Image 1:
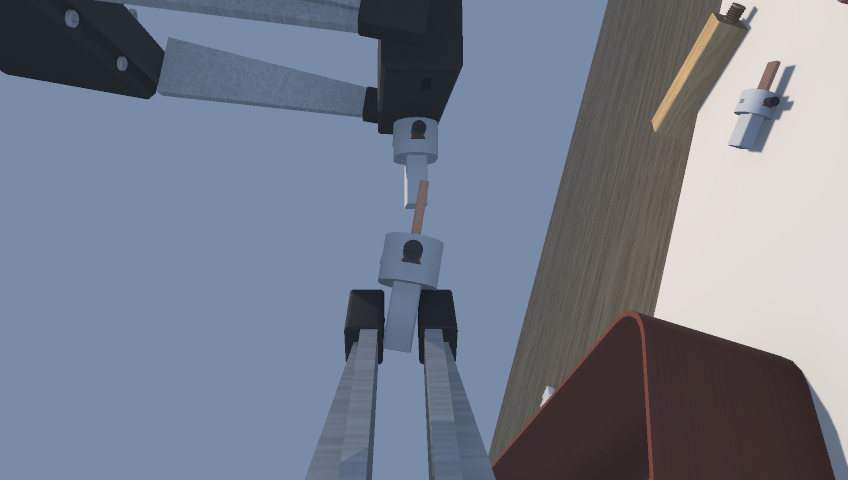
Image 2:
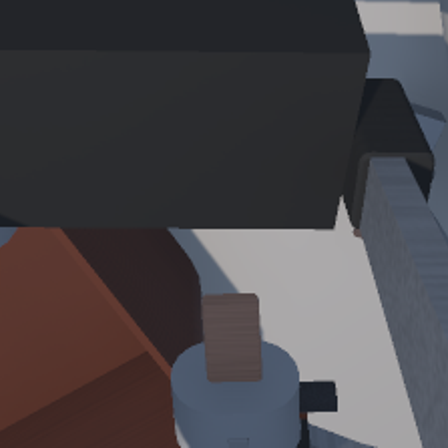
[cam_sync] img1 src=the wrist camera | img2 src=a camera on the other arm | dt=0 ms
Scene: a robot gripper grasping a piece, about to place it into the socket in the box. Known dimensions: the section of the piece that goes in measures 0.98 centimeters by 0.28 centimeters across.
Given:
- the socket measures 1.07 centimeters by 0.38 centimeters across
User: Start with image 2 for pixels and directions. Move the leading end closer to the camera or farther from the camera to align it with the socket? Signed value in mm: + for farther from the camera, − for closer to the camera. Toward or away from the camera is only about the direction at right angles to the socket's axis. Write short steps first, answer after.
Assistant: Image 2: leading end at [229, 299], socket at [232, 160]
Image 1: leading end at [423, 185], socket at [426, 84]
Let g be the gap along the axis, d the offset away from image 2's camera, and s the offset to the right in image 2
s ≈ 2.4 mm
In image 2 it looks 23.0 mm out along the axis: 0.7 g - 0.72 d + 0.01 s = 23.0
In image 1 it looks -1.2 mm across the axis (right is positive): 1.0 d - 0.09 s = -1.2
Solving: g = 31.8 mm, d = -1.0 mm
=> 1.0

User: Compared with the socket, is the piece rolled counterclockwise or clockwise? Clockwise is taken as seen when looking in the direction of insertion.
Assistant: Counterclockwise

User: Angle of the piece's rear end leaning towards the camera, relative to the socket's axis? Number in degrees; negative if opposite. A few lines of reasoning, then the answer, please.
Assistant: Leading end at [229, 299]
30 mm back along its center line: [237, 425]
If it were straight, that would be at [216, 400]
The difference has a component of 22.7 px closer to the camera
At about 4.93 px/mm, that's 22.7 / 4.93 = 4.6 mm
Its rear end leans asin(4.6 / 30) = 9° that way, so its leading end points farther from the camera
=> 9

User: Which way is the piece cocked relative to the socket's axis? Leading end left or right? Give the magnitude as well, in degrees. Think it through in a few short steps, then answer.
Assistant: Leading end at [229, 299]
30 mm back along its center line: [237, 425]
If it were straight, that would be at [216, 400]
The difference has a component of 24.0 px right
At about 5.52 px/mm, that's 24.0 / 5.52 = 4.3 mm
Its rear end leans asin(4.3 / 30) = 8° that way, so its leading end points left
=> Left, 8 deg
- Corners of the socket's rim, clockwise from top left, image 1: [422, 77], [434, 78], [430, 90], [419, 90]
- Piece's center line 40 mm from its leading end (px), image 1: [401, 317]
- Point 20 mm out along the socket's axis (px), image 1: [427, 147]
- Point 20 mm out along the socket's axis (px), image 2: [221, 246]
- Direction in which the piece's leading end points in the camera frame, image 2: [-0.10, -0.90, -0.43]
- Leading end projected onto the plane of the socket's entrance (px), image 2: [247, 167]
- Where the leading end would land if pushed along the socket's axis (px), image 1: [422, 81]
